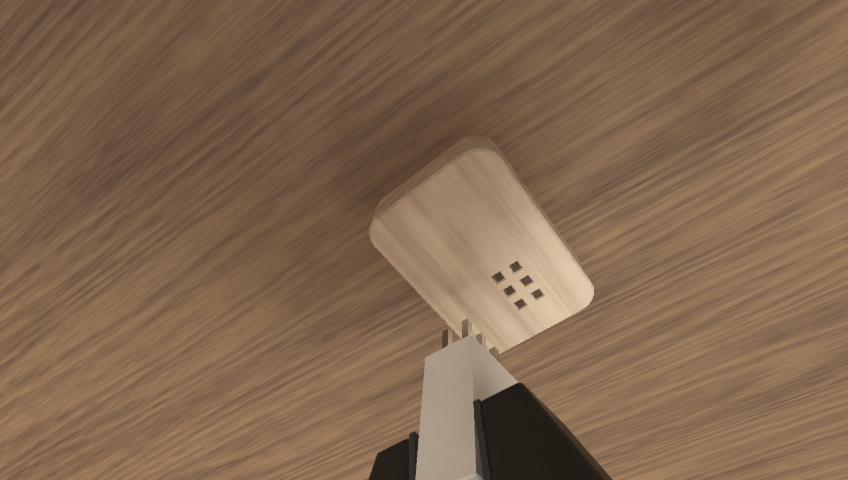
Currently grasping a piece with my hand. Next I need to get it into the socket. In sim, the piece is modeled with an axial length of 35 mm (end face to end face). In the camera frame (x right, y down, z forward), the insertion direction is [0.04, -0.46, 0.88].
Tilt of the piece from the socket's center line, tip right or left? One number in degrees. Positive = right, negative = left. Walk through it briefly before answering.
Tip at (470, 340)
20 mm back along its center line: (473, 423)
If it were straight, that would be at (476, 416)
The difference has a component of 4.5 px left
At about 5.63 px/mm, that's 4.5 / 5.63 = 0.8 mm
Its rear end leans asin(0.8 / 20) = 2° that way, so its tip points right
Answer: 2

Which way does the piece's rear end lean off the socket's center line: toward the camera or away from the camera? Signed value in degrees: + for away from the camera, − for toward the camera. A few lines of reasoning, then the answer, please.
If it were straight, the piece would be seen about 41° from end-on
It's seen about 46° from end-on
Its rear end leans 46 - 41 = 5° away from the camera, so its tip points toward the camera
Answer: 5

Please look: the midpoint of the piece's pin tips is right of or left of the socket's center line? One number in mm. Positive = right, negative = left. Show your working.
Tip at (470, 340), socket at (518, 286)
Gap along the axis ≈ 19.1 mm
Pushed straight in, it lands at (467, 290)
Its miss has a component of 51.0 px left
Scale that way ≈ 3.97 px/mm
Offset = 51.0 / 3.97 = 12.8 mm
Answer: -12.8
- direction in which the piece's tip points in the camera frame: [0.06, -0.54, 0.84]
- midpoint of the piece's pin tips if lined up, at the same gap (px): (531, 336)
